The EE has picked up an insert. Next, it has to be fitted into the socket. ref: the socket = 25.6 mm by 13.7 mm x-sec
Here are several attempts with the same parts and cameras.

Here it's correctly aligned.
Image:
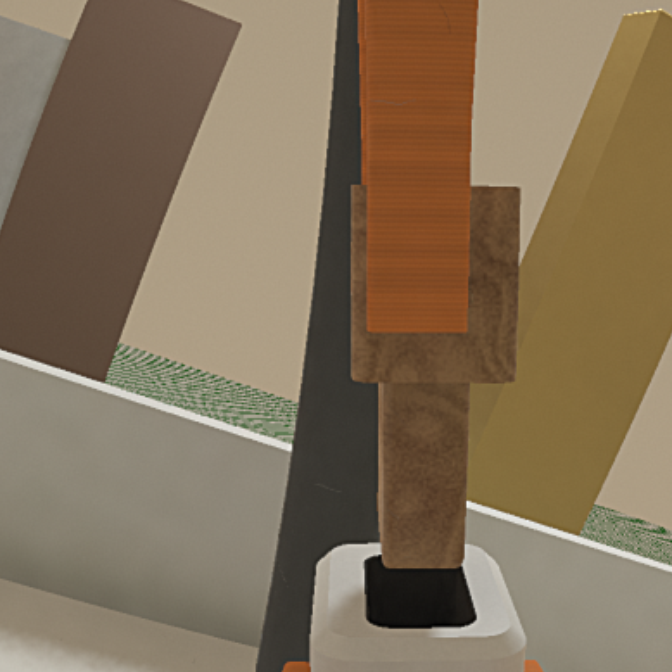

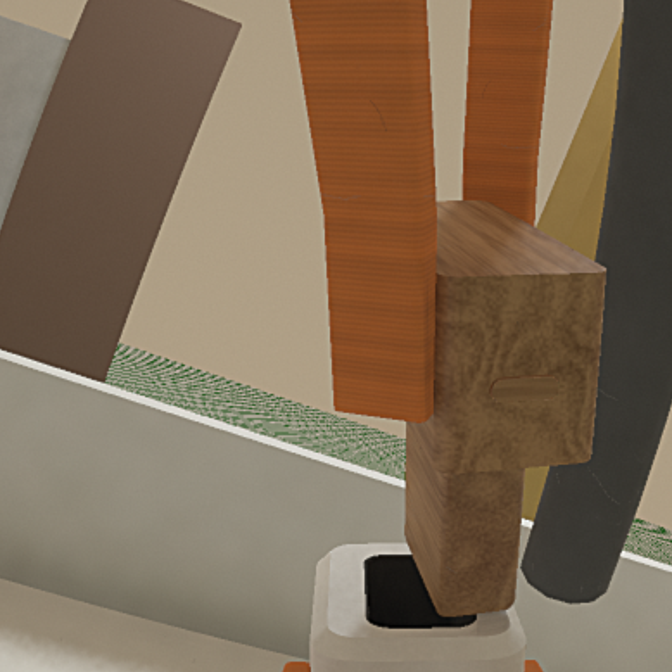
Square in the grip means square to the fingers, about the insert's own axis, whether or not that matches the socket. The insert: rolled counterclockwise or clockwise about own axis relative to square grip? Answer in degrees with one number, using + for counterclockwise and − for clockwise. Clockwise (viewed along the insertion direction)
31.5
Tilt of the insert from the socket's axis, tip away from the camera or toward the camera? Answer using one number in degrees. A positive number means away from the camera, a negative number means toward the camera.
9.2
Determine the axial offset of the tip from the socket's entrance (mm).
2.5 mm

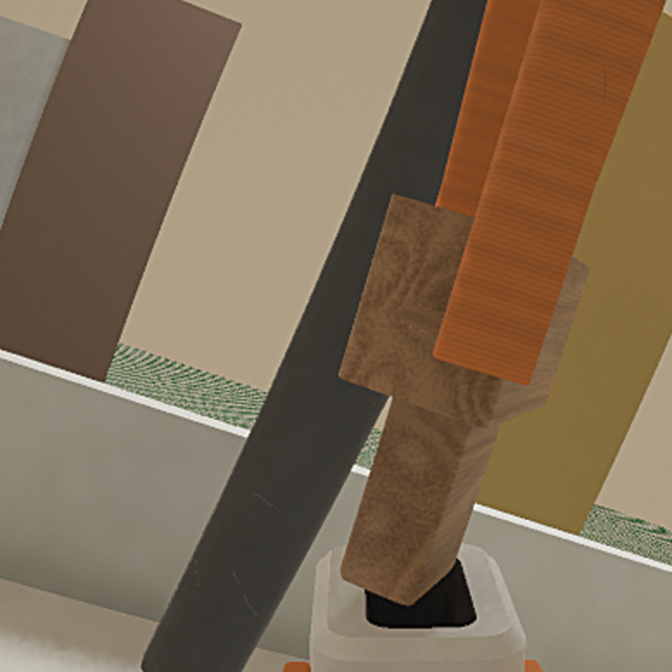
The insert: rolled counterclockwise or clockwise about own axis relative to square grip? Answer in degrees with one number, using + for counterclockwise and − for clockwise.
-21.5
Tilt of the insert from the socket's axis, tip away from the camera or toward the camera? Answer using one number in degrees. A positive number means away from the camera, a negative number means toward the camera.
-3.0
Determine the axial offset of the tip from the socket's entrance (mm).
3.1 mm

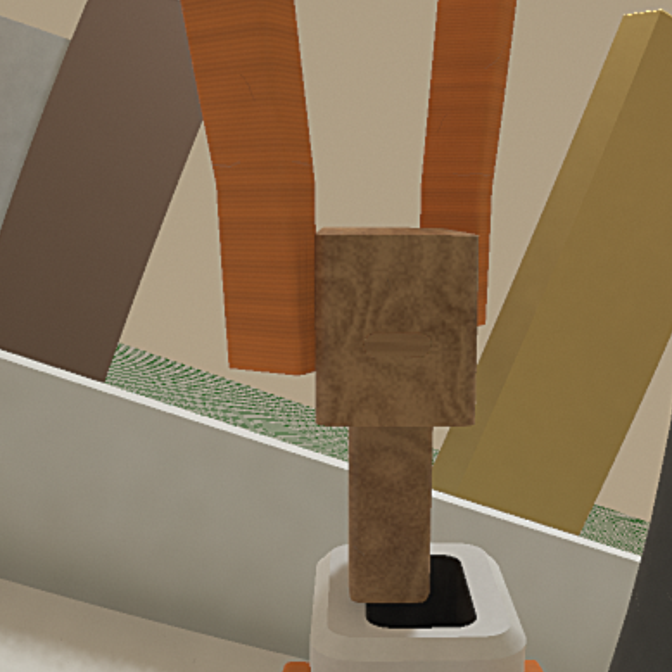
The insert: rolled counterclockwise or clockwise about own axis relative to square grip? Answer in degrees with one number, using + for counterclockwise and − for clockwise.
31.2
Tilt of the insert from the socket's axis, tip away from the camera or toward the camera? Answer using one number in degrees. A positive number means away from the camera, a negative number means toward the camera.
-0.7
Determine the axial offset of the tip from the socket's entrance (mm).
1.5 mm

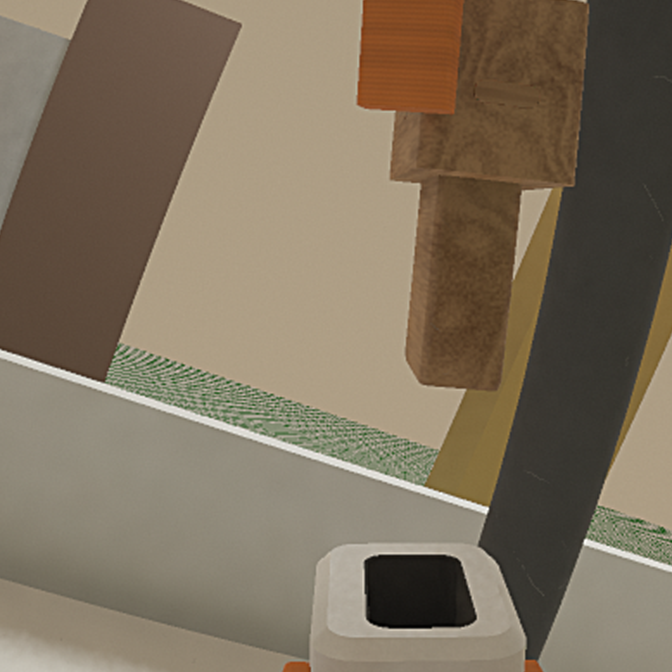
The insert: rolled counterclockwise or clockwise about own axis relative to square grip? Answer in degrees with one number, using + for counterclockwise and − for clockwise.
20.2
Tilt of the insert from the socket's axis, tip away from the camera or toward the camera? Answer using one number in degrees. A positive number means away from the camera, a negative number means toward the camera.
-1.5
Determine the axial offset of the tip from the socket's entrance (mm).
29.4 mm

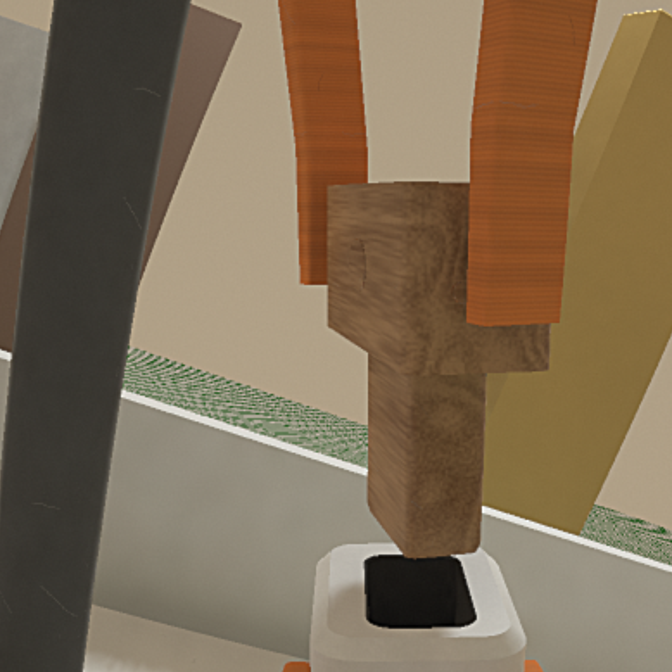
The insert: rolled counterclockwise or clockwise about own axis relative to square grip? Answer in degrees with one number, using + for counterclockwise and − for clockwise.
-11.0
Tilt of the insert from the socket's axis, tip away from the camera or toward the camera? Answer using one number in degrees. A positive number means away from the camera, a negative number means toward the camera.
0.0
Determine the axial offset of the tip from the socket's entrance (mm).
7.6 mm

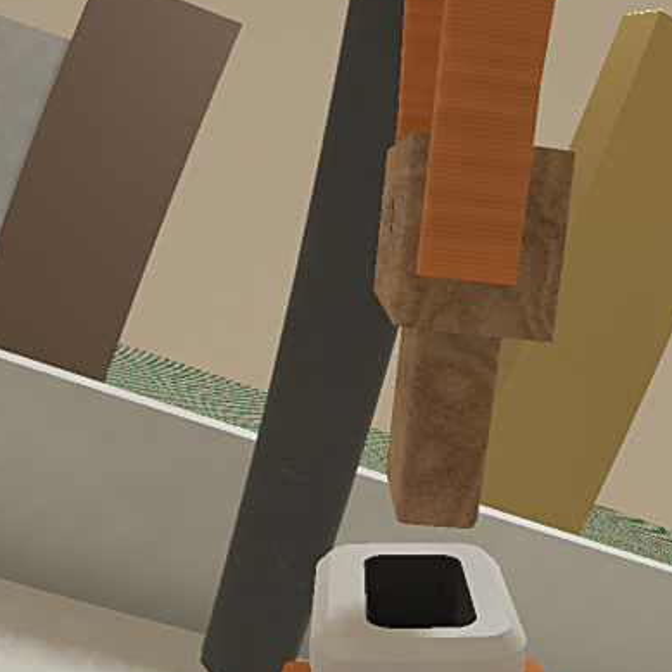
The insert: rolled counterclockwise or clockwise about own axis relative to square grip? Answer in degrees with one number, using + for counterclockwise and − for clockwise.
0.0
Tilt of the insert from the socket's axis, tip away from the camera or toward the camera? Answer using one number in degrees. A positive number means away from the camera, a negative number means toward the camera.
-0.7
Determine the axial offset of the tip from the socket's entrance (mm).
12.3 mm

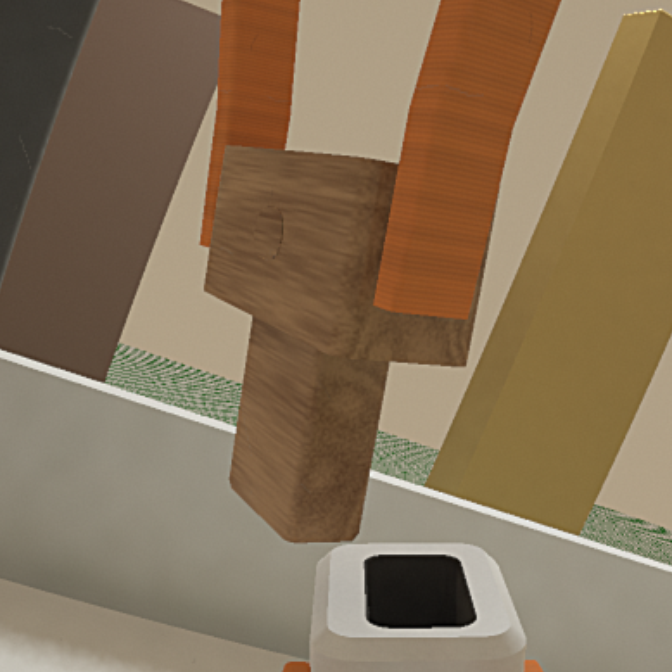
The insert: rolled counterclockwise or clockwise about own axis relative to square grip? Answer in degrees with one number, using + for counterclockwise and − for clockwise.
-3.0
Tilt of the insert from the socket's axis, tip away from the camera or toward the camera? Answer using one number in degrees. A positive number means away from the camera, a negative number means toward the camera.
0.4
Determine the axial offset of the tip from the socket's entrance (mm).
11.2 mm
